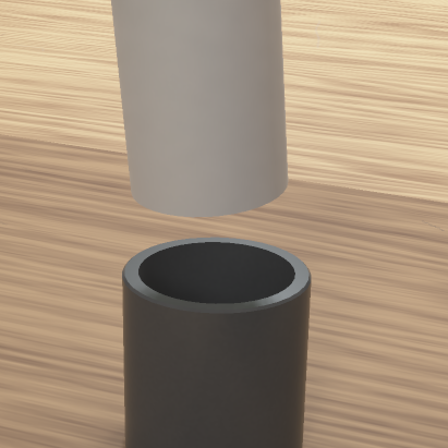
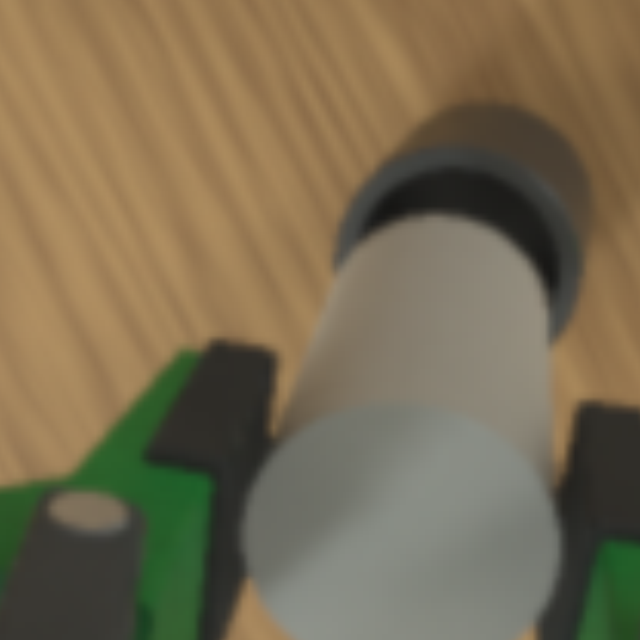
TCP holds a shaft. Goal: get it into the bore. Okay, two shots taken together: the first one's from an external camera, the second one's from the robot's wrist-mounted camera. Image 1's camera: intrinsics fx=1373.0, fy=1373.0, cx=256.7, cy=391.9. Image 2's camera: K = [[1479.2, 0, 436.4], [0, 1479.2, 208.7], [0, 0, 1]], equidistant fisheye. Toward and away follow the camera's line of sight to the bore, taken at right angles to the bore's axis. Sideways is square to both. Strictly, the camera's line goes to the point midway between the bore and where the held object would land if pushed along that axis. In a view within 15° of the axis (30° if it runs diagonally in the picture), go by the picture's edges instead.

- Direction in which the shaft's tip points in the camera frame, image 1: [0.05, 0.85, 0.52]

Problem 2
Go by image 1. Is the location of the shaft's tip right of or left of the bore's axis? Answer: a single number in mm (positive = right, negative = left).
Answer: -1
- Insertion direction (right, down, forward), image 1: [-0.03, 0.88, 0.47]
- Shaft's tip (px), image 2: (437, 323)

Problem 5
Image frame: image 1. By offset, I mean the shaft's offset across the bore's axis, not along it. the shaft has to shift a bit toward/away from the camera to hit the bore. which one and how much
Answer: toward, 2 mm
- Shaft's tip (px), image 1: (209, 184)

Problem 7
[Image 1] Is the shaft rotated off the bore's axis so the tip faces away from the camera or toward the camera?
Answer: Away

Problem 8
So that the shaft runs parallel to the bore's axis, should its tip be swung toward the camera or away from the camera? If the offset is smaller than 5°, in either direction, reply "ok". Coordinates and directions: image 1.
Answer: ok
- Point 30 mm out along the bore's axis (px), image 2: (414, 351)
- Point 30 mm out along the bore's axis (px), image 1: (220, 84)
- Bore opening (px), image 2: (455, 269)
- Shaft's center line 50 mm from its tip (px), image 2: (403, 527)
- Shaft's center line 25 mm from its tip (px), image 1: (197, 24)
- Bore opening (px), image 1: (216, 271)
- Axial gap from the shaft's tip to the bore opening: 14 mm

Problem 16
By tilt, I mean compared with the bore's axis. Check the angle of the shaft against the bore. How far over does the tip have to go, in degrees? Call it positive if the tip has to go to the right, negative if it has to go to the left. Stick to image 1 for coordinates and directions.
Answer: -5°
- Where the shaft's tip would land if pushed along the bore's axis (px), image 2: (454, 287)
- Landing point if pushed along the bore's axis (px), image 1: (208, 266)
